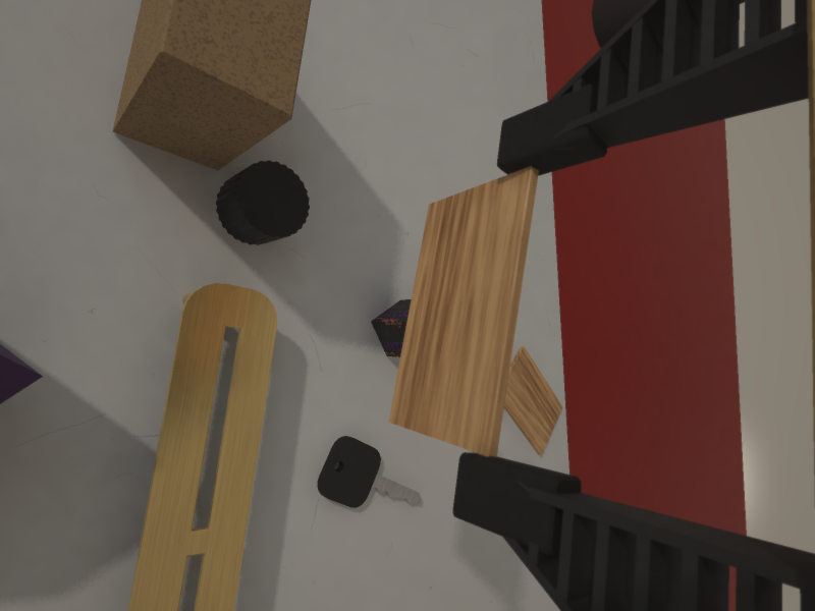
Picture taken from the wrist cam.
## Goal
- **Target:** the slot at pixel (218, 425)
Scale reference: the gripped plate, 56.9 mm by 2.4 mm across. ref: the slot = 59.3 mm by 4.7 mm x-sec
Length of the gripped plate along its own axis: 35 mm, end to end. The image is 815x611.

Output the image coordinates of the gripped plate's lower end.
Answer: (412, 310)
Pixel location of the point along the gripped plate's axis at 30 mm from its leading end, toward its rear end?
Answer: (495, 306)
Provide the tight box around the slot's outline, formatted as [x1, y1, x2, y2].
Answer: [192, 326, 241, 531]
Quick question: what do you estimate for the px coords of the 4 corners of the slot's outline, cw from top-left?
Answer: (226, 326), (241, 328), (209, 529), (192, 531)
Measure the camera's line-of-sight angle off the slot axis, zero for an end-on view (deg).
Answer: 22°
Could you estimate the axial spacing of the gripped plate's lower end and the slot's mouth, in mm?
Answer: 53.8 mm
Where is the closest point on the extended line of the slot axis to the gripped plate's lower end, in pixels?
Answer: (308, 468)
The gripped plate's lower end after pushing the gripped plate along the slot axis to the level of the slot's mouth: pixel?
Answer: (307, 313)
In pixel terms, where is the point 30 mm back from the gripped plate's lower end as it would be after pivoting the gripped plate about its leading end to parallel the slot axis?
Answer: (509, 306)
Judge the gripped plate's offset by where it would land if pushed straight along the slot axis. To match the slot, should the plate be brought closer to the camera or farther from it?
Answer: Closer
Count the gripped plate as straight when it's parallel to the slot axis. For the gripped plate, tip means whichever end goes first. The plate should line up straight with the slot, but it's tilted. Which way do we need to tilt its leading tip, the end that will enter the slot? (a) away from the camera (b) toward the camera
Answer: b
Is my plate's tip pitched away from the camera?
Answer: Yes.
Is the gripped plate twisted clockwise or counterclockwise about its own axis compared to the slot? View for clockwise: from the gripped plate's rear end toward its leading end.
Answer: Clockwise
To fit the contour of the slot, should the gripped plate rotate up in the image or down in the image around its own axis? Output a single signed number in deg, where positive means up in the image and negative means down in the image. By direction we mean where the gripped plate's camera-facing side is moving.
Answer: -4
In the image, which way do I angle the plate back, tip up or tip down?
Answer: Tip down
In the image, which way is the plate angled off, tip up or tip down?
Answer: Tip up
